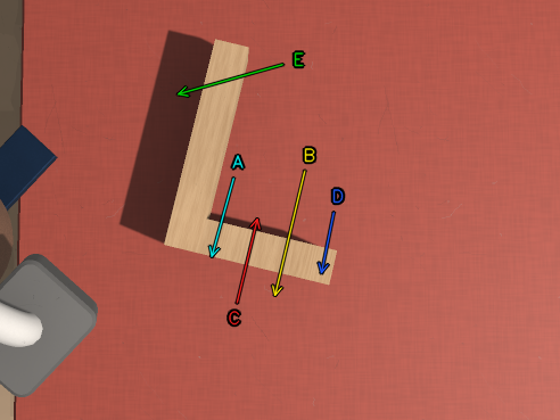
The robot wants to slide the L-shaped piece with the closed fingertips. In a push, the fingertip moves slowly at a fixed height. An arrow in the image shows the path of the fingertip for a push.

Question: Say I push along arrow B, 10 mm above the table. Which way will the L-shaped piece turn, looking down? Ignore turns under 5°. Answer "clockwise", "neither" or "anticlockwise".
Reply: clockwise
